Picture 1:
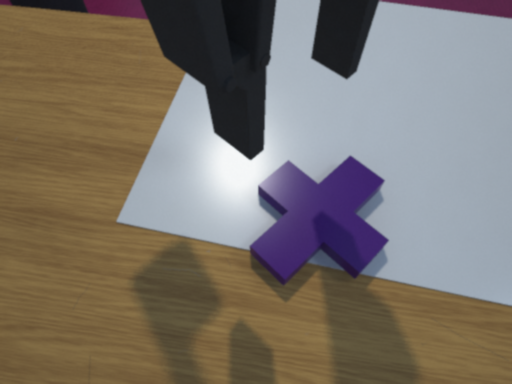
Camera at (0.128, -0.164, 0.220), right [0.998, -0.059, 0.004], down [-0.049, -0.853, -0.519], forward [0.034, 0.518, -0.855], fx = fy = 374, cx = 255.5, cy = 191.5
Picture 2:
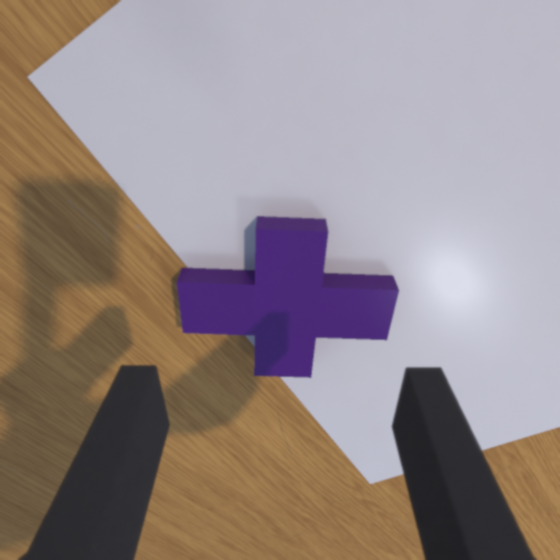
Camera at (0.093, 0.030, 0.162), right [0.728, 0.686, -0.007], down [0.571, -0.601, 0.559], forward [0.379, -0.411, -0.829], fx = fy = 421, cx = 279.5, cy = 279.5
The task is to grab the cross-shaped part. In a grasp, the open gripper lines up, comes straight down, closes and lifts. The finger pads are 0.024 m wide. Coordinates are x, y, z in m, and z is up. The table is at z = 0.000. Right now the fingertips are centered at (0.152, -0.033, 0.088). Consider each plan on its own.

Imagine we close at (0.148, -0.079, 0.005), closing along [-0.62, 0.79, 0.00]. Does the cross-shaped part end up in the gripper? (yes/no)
yes

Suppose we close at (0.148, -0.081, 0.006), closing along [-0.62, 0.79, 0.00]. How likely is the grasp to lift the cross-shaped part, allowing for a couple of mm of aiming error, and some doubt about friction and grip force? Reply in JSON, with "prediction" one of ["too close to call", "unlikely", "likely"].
{"prediction": "likely"}

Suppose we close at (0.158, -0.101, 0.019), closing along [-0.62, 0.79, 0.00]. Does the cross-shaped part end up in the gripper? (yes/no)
no

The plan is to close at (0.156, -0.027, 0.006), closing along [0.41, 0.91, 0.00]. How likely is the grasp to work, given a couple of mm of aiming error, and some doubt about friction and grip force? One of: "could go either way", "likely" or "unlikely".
unlikely

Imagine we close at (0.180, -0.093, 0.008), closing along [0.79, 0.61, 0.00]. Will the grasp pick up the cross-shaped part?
No.

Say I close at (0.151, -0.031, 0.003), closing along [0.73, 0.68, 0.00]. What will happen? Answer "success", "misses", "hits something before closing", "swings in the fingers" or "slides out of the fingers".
success

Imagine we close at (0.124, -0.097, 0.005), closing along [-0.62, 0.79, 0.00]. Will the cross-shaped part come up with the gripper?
No

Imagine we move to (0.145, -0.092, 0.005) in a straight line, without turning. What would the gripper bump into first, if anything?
The cross-shaped part

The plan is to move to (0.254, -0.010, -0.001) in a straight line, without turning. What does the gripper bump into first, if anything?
The cross-shaped part
